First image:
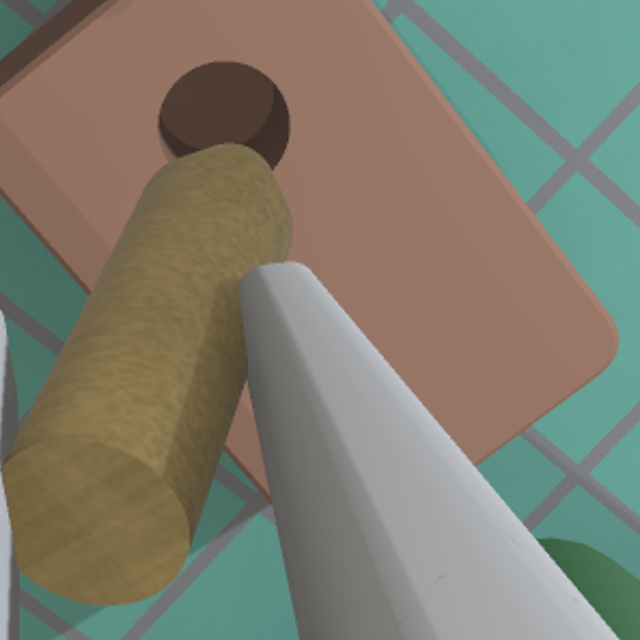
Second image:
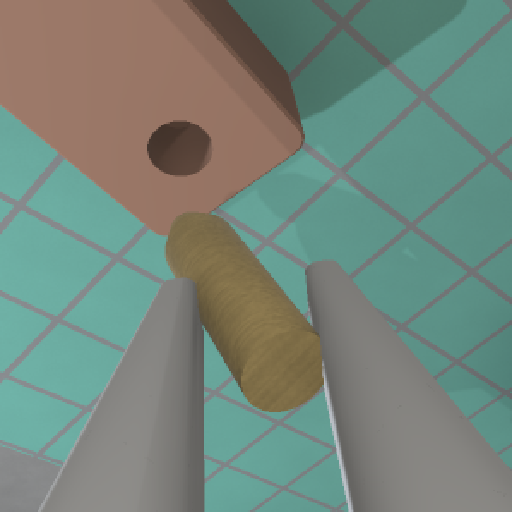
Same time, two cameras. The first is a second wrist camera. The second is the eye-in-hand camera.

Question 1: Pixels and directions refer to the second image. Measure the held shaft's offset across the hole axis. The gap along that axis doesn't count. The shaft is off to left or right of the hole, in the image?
Right
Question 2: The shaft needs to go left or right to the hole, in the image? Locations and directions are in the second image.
Left
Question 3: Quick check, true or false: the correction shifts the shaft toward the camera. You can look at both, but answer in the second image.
True
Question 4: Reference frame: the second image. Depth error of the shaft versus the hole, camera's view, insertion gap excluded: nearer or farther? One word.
farther
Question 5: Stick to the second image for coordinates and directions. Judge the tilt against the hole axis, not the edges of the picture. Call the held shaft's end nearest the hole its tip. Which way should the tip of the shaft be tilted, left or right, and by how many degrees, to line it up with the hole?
Right, 14 degrees
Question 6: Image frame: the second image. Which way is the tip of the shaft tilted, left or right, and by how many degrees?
Left, 14 degrees
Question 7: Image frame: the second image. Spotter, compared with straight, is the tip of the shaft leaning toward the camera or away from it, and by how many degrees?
Away from the camera, 14°
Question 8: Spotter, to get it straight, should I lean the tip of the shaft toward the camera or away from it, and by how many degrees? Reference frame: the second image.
Toward the camera, 14°
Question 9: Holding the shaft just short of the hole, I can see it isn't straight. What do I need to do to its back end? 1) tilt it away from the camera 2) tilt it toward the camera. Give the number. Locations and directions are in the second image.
1
